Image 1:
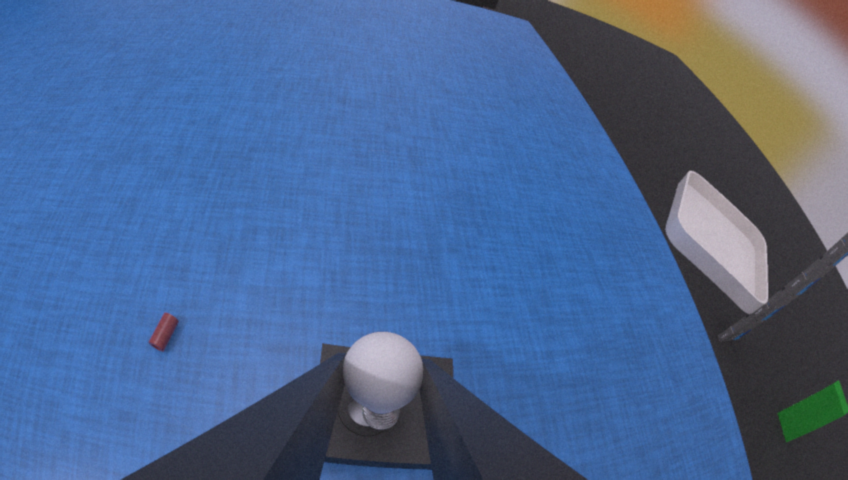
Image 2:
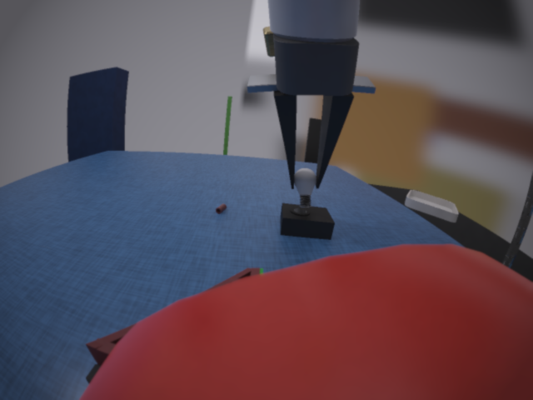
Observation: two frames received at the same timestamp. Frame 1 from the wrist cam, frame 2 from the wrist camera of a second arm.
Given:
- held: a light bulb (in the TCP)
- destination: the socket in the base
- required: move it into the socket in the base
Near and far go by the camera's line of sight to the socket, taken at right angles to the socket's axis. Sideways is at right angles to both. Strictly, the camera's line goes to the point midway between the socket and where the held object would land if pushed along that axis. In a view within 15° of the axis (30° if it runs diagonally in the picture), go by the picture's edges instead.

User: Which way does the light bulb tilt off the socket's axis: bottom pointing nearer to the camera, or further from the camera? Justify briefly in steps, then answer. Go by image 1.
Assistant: Bottom at (380, 414)
30 mm back along its center line: (383, 371)
If it were straight, that would be at (396, 392)
The difference has a component of 12.2 px further from the camera
At about 2.92 px/mm, that's 12.2 / 2.92 = 4.2 mm
Its tail end leans asin(4.2 / 30) = 8° that way, so its bottom points nearer to the camera
Answer: nearer

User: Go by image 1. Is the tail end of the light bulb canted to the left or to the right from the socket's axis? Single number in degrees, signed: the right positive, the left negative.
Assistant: -14

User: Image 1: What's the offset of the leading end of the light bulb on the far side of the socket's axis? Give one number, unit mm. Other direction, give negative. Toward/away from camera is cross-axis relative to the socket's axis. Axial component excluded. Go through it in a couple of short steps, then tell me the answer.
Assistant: Image 1: bottom at (380, 414), socket at (366, 407)
Image 2: bottom at (305, 206), socket at (300, 210)
Let g be the gap along the axis, d the offset away from image 1's camera, and s the offset to the right in image 1
s ≈ 5.8 mm
In image 1 it looks 0.3 mm out along the axis: 0.28 g + 0.96 d - 0.06 s = 0.3
In image 2 it looks 5.5 mm out along the axis: 0.94 g + 0.33 d - 0.11 s = 5.5
Solving: g = 7.0 mm, d = -1.4 mm
Answer: -1.4
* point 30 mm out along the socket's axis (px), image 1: (379, 385)
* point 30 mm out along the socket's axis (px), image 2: (304, 185)
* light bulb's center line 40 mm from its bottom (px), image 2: (304, 170)
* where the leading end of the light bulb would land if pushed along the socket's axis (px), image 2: (304, 212)
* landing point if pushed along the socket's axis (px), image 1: (377, 418)

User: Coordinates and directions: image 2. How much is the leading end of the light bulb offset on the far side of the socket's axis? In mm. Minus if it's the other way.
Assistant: -3.2

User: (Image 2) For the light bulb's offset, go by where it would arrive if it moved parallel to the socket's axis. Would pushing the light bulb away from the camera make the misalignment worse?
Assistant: No

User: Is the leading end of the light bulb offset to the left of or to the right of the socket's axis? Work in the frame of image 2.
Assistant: right
